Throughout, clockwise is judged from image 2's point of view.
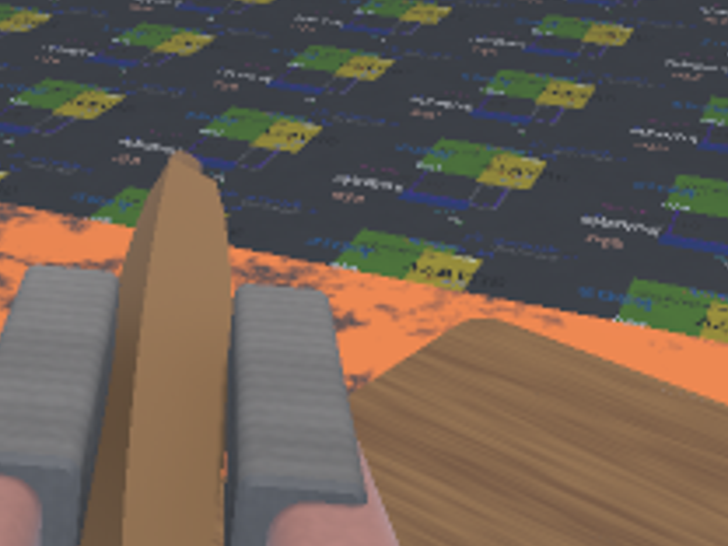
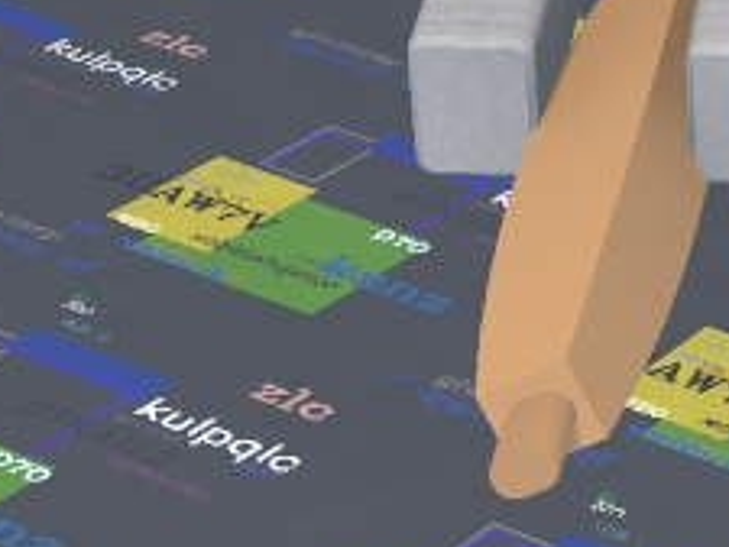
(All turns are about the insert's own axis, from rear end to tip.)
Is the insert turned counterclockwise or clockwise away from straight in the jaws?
Counterclockwise
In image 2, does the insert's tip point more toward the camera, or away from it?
Toward
